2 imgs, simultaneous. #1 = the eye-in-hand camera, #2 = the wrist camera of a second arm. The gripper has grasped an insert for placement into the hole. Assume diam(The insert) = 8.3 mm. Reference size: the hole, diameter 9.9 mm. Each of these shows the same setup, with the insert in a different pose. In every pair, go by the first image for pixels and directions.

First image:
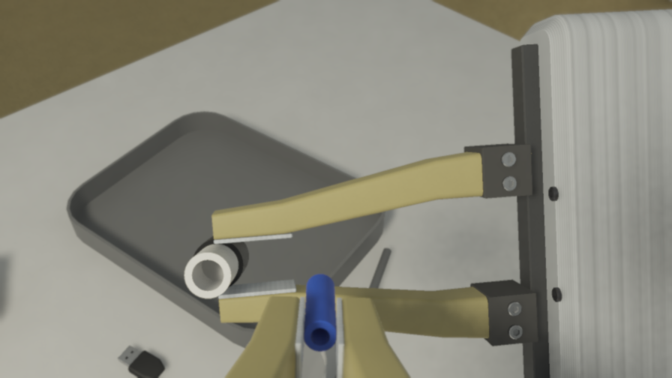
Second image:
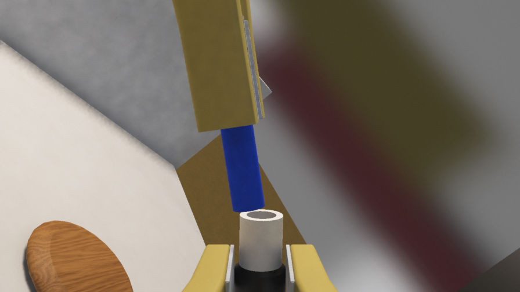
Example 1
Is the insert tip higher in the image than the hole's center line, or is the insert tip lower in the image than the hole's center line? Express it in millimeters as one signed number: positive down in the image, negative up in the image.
1.3
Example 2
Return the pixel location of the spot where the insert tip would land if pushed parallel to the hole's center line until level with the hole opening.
(320, 279)
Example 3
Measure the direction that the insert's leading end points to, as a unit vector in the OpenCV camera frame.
[-0.02, -0.23, 0.97]

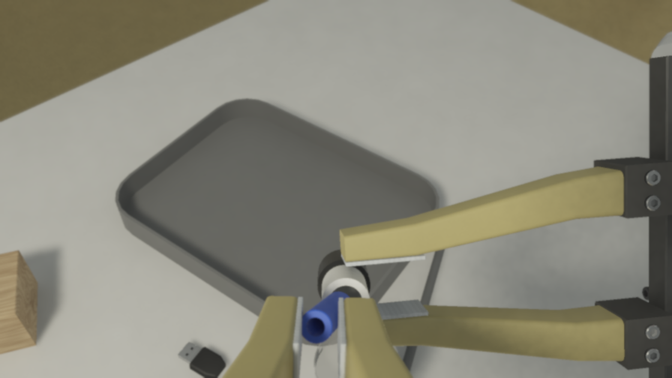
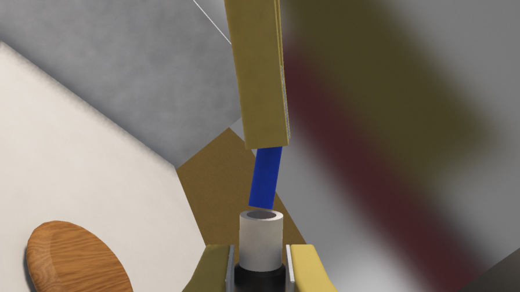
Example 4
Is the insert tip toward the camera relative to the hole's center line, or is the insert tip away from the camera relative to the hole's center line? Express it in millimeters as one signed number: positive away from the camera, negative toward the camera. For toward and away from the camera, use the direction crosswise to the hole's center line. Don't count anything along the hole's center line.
0.4
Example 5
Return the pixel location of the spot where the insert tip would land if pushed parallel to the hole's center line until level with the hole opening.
(338, 303)
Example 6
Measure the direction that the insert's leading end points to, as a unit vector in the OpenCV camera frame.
[0.18, 0.02, 0.98]
